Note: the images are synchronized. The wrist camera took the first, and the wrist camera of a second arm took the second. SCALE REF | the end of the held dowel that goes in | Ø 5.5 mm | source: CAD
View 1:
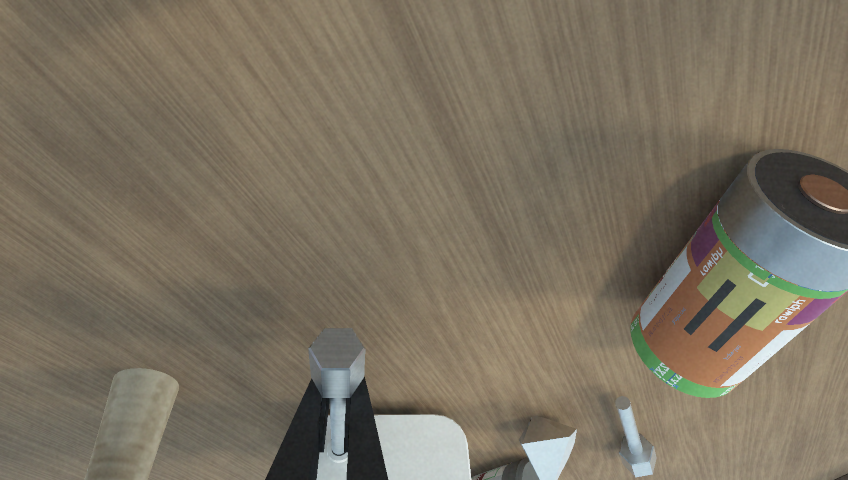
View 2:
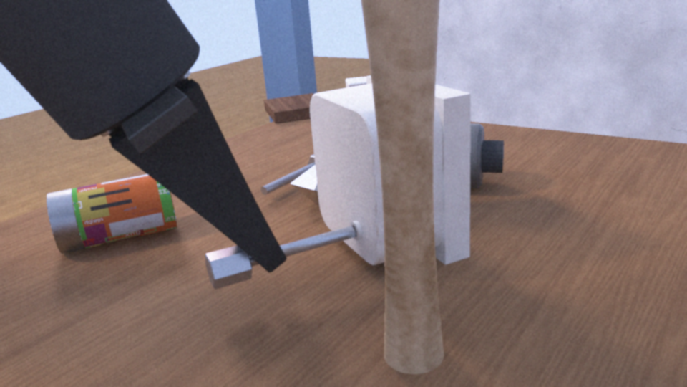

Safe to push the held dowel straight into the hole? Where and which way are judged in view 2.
Yes. It's lined up and straight, so guide it straight in.
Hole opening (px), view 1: (339, 448)
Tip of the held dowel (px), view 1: (339, 446)
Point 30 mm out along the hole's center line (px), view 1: (338, 410)
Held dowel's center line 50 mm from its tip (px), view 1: (337, 377)
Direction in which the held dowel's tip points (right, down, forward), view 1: [-0.10, 0.68, 0.73]
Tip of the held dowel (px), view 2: (352, 231)
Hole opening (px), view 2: (354, 231)
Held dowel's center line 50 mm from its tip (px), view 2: (247, 261)
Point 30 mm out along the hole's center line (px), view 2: (293, 248)
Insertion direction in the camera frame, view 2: [0.90, -0.23, 0.37]
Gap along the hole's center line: 1.2 mm
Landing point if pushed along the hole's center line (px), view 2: (354, 231)
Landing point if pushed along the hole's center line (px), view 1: (339, 448)
